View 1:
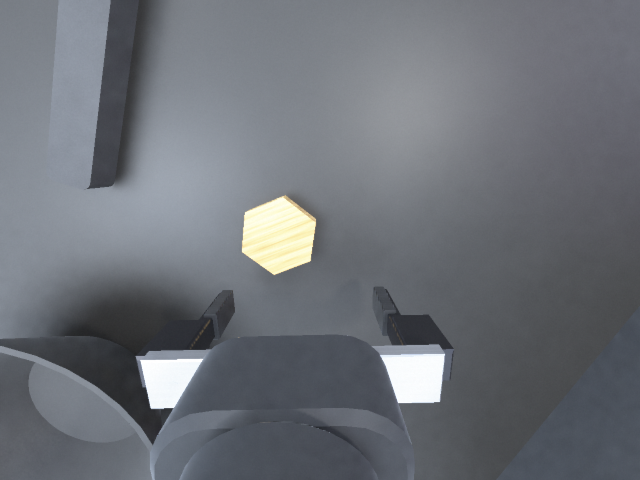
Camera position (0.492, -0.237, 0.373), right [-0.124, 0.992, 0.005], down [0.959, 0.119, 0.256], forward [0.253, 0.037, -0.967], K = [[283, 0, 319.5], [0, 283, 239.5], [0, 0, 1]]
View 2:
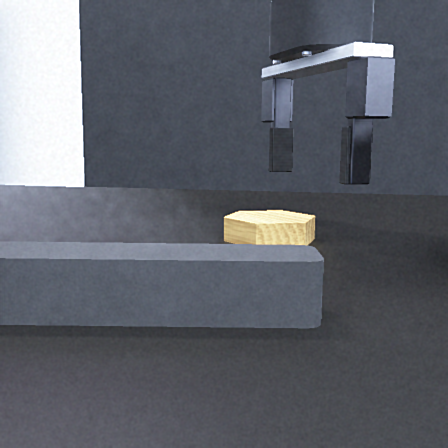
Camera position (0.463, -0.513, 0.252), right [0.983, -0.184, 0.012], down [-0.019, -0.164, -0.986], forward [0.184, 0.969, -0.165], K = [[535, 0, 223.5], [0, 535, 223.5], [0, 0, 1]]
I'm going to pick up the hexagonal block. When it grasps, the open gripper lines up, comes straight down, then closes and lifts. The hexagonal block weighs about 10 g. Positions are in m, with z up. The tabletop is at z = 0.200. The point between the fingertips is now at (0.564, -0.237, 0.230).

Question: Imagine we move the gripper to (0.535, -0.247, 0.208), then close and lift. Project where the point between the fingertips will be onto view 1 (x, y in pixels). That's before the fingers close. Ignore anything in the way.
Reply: (293, 236)

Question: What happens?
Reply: It's held firmly, and lifts cleanly.

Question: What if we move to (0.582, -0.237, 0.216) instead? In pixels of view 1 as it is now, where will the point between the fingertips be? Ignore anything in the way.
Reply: (301, 315)

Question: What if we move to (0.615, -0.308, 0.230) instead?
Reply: (173, 365)
